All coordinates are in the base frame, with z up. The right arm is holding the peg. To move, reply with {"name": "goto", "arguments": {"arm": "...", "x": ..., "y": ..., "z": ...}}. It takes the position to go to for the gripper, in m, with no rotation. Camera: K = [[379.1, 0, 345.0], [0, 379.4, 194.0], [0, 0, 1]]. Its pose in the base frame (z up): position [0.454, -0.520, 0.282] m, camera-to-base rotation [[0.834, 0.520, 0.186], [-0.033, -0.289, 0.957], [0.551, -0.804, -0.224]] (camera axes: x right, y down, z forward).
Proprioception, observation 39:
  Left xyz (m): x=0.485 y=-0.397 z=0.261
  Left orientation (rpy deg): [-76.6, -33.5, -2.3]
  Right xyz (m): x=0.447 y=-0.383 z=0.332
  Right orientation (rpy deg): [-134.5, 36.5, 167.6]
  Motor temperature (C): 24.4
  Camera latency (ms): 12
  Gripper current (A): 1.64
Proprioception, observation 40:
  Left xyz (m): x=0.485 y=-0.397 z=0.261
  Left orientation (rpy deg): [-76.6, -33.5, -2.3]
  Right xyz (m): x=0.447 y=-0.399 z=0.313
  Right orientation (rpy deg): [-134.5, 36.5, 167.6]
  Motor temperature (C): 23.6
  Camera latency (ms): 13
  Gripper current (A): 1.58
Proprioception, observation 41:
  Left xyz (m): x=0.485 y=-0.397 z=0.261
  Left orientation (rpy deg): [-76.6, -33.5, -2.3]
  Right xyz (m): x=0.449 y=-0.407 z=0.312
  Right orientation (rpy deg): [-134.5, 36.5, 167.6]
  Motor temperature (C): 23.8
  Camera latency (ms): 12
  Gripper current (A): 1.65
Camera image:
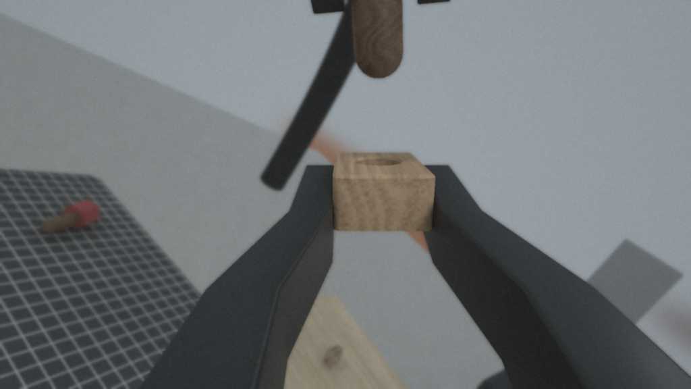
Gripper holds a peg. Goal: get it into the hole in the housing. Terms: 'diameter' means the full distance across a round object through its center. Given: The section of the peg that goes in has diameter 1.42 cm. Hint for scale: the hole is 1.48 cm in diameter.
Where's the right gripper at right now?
x=0.449 y=-0.407 z=0.312
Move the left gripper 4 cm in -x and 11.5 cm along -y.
{"name": "goto", "arguments": {"arm": "left", "x": 0.445, "y": -0.512, "z": 0.261}}
